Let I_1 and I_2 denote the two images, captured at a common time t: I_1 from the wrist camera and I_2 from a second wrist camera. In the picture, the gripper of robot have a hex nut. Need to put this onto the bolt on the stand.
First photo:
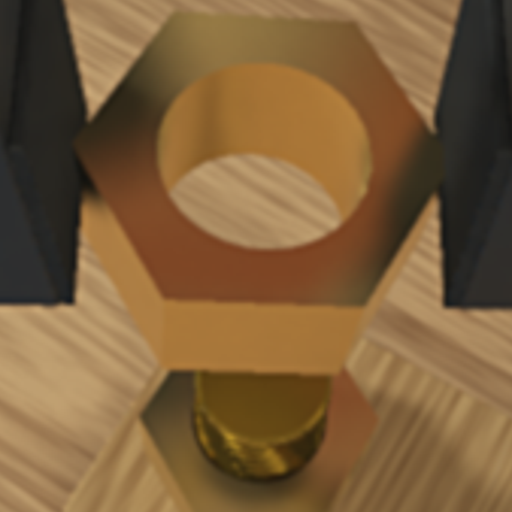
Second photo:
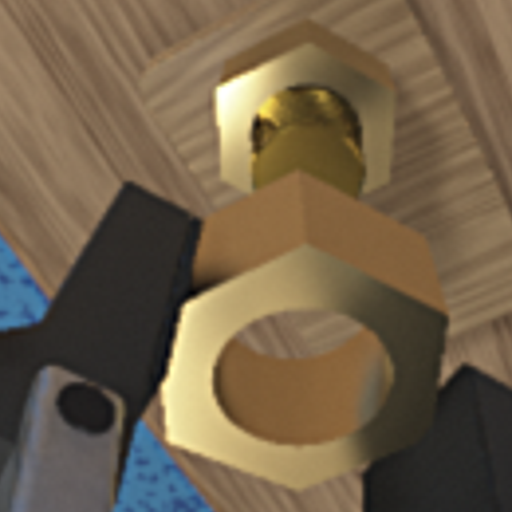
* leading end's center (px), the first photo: [251, 236]
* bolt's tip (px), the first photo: [264, 377]
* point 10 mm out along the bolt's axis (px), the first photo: [267, 349]
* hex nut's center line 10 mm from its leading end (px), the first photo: [258, 190]
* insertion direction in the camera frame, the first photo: [-0.04, 0.36, 0.93]
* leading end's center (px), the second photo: [295, 296]
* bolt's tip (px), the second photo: [308, 176]
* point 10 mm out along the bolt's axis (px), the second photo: [309, 203]
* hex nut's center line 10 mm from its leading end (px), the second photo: [299, 344]
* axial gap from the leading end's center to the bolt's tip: 40.0 mm
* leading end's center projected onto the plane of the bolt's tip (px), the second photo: [294, 164]
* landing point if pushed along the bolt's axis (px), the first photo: [242, 372]
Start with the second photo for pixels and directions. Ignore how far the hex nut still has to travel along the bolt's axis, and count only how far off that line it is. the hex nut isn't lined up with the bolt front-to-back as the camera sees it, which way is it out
forward, toward the camera
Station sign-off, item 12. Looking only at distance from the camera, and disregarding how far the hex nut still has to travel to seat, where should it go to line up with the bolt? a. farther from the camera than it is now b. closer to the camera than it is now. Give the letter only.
a
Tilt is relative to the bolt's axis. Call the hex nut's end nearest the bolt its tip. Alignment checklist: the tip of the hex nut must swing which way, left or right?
right
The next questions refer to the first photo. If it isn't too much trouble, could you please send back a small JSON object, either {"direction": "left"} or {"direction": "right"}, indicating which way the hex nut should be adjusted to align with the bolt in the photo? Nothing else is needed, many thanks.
{"direction": "right"}
